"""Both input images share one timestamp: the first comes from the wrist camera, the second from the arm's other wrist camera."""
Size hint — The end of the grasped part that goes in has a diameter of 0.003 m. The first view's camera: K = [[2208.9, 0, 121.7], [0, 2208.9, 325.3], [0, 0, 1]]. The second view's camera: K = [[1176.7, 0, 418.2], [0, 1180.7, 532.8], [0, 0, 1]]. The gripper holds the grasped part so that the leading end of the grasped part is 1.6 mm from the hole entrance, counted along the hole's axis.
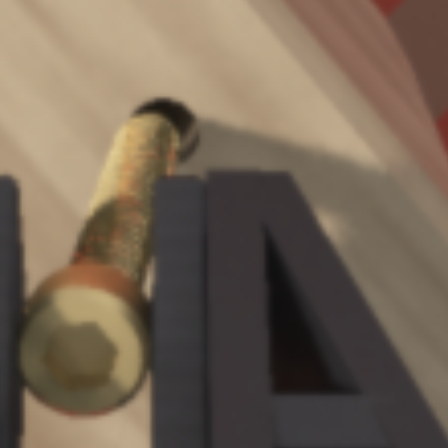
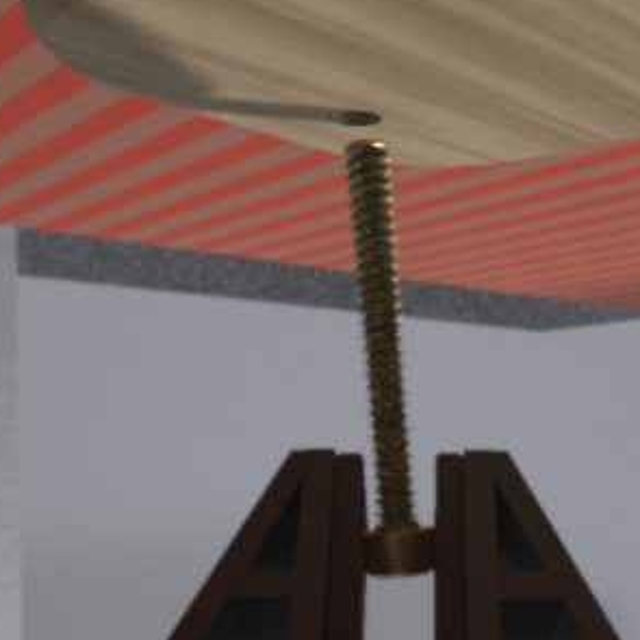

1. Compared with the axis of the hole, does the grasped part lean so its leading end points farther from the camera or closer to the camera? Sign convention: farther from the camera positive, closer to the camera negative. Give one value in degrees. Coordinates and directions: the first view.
3
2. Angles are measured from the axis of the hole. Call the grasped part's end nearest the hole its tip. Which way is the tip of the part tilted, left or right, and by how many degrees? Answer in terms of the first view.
Right, 5 degrees
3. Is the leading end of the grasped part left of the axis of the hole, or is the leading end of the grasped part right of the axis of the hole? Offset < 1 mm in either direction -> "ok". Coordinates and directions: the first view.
ok
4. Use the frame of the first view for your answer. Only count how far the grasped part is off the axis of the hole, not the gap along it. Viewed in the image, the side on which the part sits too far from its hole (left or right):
Left
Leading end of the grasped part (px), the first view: (148, 145)
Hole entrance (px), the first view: (163, 133)
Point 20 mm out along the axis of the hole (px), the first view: (167, 296)
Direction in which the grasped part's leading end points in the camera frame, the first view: [0.09, -0.34, 0.94]
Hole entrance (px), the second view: (355, 118)
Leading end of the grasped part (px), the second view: (366, 144)
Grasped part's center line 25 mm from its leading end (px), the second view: (398, 544)
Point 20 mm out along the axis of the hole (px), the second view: (354, 442)
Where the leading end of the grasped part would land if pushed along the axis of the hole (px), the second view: (366, 118)
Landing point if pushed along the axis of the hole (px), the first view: (148, 134)
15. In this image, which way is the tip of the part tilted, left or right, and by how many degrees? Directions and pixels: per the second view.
Left, 5 degrees
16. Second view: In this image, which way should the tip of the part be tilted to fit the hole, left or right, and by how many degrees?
Right, 5 degrees
